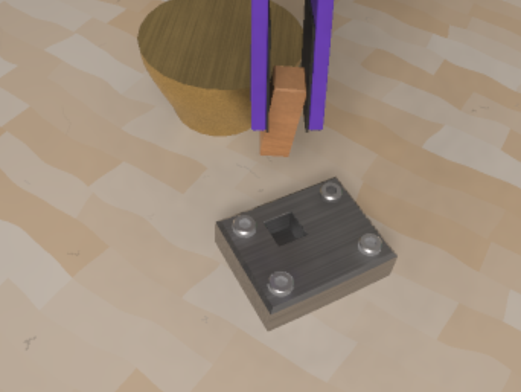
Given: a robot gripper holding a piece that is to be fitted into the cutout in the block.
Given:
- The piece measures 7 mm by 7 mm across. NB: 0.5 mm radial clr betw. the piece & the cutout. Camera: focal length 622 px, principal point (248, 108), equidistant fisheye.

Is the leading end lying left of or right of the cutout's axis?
left
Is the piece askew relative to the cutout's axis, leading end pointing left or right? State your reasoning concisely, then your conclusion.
Leading end at (273, 144)
20 mm back along its center line: (286, 95)
If it were straight, that would be at (280, 83)
The difference has a component of 6.8 px right
At about 4.49 px/mm, that's 6.8 / 4.49 = 1.5 mm
Its upper end leans asin(1.5 / 20) = 4° that way, so its leading end points left
=> left
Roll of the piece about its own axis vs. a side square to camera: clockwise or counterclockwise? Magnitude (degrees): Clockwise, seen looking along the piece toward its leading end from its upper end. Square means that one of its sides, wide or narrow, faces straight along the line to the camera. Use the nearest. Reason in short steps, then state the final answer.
Across its leading end, its midline runs from (261, 144) to (286, 145)
Square to the camera, that would run from (261, 141) to (285, 147)
So it's rolled about 12° counterclockwise
=> counterclockwise, 12°
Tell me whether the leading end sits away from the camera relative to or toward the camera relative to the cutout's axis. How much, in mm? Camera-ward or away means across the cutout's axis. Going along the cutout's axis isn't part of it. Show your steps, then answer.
Leading end at (273, 144), cutout at (285, 228)
Gap along the axis ≈ 16.1 mm
Pushed straight in, it lands at (268, 187)
Its miss has a component of 38.6 px away from the camera
Scale that way ≈ 3.02 px/mm
Offset = 38.6 / 3.02 = 12.8 mm
=> away, 12.8 mm
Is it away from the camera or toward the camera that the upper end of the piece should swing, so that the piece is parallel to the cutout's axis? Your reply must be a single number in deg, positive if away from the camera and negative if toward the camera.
10
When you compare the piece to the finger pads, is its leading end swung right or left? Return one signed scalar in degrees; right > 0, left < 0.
-6
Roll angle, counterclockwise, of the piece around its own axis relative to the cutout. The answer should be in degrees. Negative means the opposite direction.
-27
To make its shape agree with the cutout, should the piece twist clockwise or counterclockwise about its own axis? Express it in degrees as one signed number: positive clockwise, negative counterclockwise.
-27
